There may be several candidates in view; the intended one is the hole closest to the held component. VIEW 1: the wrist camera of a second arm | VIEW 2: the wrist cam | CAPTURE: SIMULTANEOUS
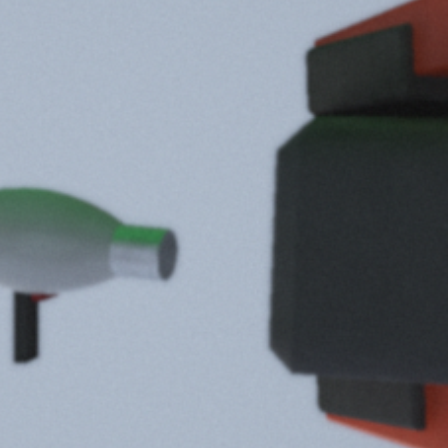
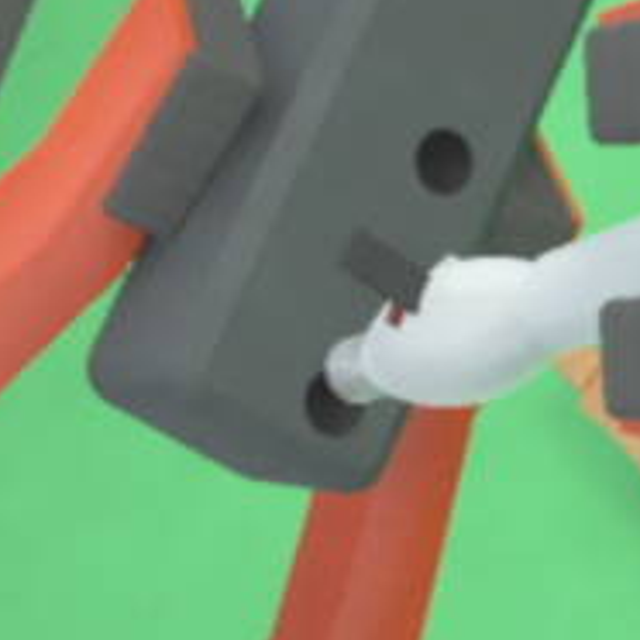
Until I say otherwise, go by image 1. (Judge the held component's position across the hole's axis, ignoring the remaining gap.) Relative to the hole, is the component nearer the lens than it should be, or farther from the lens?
Farther
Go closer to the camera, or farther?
Closer.
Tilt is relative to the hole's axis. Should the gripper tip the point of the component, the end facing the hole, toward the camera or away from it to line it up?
Away from it
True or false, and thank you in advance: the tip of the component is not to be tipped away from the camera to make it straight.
False
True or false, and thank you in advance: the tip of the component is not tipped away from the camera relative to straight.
True
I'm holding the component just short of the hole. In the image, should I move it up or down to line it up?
up
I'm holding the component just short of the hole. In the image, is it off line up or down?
down
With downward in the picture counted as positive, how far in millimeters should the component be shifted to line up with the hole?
-4.9 mm
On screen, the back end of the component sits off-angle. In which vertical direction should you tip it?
Down
